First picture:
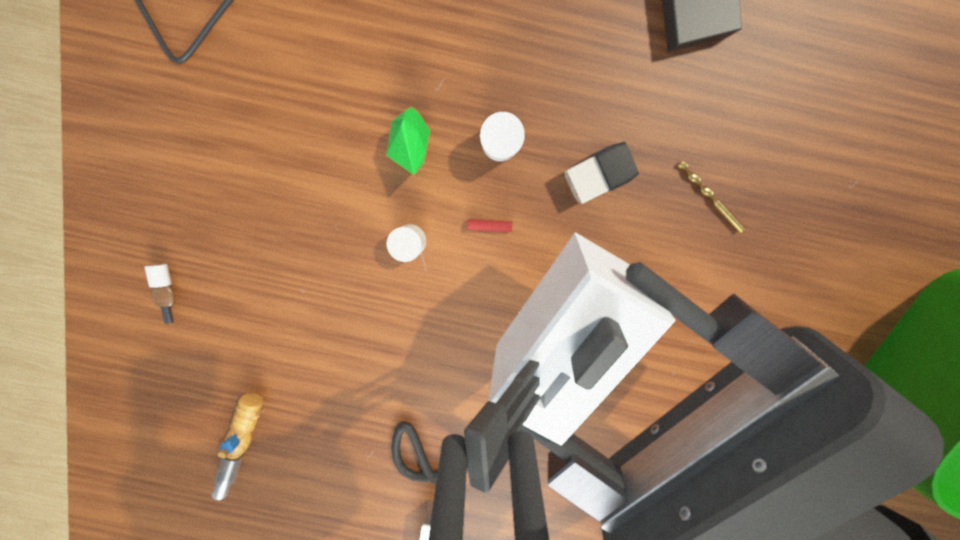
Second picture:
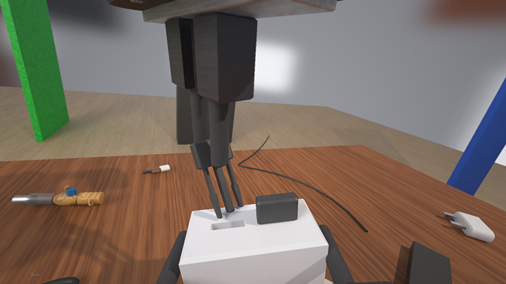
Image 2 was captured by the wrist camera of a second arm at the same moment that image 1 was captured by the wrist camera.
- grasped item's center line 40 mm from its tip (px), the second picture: (211, 147)
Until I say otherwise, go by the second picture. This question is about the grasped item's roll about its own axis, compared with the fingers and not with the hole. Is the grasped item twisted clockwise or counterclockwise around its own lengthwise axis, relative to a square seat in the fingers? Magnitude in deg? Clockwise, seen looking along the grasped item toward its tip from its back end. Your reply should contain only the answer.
counterclockwise, 0.3 deg
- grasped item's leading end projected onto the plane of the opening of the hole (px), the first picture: (535, 377)
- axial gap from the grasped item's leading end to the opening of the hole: 1 mm
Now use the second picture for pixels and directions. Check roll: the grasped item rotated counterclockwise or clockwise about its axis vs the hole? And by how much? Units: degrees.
counterclockwise, 33.6 deg
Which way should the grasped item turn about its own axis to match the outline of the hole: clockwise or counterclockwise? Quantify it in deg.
clockwise, 33.6 deg
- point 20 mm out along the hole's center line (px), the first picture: (555, 429)
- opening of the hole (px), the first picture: (552, 390)
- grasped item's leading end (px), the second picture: (230, 211)
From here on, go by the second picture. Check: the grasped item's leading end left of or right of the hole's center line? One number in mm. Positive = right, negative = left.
2
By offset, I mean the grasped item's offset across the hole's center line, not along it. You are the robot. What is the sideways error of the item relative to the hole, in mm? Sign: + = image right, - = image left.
+2 mm
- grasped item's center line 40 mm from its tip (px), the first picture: (483, 452)
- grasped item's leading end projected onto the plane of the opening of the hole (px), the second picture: (231, 213)
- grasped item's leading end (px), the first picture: (535, 379)
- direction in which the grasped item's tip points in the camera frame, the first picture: [0.51, -0.33, 0.80]
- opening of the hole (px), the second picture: (228, 225)
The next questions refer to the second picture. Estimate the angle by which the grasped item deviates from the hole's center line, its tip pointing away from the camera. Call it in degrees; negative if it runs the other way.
-21.4
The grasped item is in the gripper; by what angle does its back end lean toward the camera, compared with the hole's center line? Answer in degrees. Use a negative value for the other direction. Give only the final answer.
-21.4
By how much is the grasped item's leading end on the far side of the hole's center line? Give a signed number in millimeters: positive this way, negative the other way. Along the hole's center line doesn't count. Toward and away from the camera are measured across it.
9
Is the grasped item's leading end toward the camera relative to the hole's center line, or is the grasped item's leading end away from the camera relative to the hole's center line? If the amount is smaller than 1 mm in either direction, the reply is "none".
away
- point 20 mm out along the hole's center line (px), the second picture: (224, 194)
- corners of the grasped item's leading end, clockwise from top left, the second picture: (216, 217), (240, 205), (244, 206), (220, 219)
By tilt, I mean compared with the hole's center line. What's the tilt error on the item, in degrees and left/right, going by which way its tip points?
10.0° right
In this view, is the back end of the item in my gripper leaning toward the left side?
Yes
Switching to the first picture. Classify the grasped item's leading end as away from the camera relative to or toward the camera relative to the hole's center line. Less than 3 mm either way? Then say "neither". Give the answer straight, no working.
toward
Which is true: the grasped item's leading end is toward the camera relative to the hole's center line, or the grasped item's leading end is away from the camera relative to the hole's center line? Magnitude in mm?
toward, 7 mm
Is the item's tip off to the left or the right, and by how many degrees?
The right, 23.4°
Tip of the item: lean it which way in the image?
Left
